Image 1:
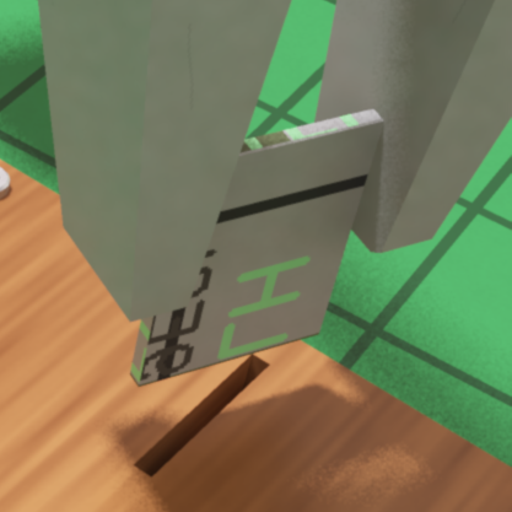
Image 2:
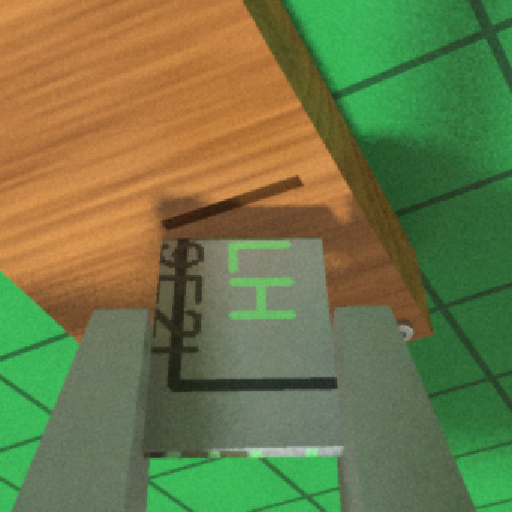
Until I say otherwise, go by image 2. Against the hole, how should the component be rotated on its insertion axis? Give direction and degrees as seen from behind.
Anticlockwise 25°
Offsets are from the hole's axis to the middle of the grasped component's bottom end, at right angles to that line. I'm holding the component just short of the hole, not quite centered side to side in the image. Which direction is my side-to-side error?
Rightward.
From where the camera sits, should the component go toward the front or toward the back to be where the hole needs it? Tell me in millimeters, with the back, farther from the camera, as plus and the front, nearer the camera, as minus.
+0.9 mm
